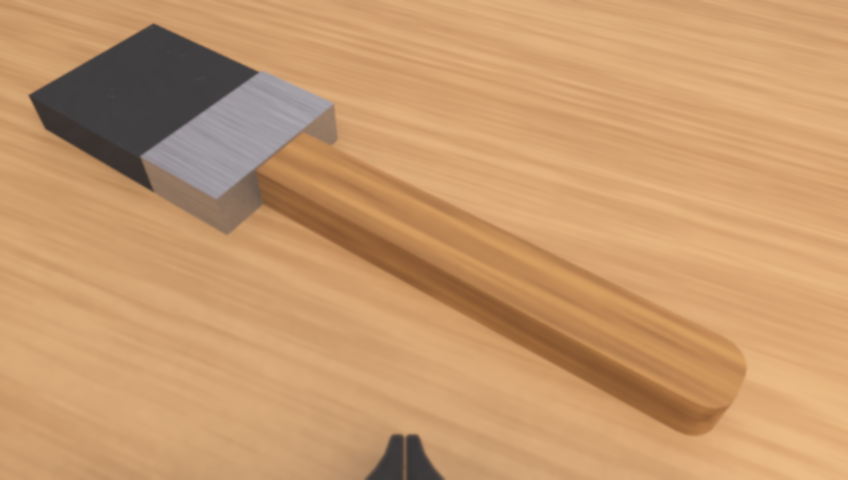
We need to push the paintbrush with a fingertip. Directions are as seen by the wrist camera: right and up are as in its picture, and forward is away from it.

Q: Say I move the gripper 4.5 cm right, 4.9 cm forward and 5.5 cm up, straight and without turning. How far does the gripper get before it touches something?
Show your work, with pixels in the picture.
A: Path of the gripper's tip: [404, 464] to [588, 185]
Height above the table: 0.8 cm to 0.8 cm
After 3.6 cm, a finger hits the paintbrush at [506, 303].
Answer: About 3.6 cm
